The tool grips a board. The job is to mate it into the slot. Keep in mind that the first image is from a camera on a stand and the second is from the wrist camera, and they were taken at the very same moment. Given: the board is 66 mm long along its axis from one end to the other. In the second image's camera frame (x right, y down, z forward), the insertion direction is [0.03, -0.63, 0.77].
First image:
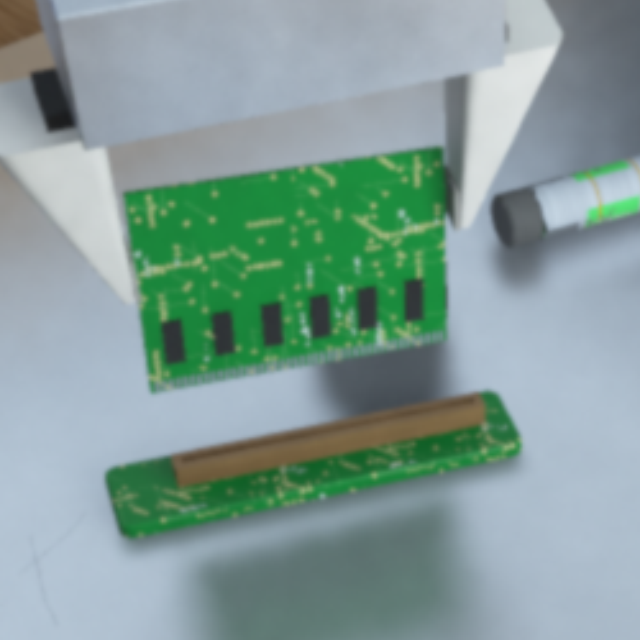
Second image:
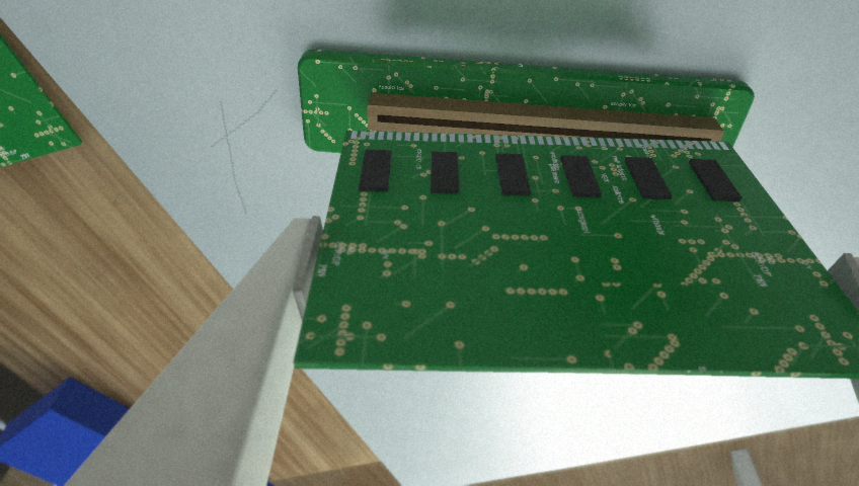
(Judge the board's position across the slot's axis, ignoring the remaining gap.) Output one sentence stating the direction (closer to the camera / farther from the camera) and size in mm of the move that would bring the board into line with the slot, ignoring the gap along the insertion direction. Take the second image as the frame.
Move it 9.3 mm farther from the camera.
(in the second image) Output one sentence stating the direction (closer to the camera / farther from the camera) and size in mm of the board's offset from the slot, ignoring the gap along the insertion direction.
The board is 9.3 mm closer to the camera.
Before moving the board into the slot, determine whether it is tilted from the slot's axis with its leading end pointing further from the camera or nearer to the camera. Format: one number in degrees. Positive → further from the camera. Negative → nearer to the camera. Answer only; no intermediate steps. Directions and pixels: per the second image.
-1
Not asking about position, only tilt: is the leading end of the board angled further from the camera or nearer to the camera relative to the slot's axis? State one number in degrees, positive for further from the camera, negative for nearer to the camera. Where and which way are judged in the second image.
-1
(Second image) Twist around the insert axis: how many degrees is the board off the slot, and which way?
2°, counterclockwise
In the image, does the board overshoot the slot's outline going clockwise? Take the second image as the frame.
No.
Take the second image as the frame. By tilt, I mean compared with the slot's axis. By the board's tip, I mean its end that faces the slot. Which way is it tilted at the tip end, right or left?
left
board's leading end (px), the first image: (301, 365)
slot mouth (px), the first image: (331, 429)
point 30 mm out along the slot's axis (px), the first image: (322, 348)
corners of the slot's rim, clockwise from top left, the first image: (186, 456), (467, 399), (469, 403), (188, 461)
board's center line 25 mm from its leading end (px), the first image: (296, 294)
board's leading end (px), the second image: (538, 138)
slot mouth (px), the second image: (544, 130)
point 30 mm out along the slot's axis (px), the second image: (559, 195)
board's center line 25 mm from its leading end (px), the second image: (556, 202)
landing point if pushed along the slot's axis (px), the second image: (530, 100)
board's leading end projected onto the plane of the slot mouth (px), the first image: (307, 416)
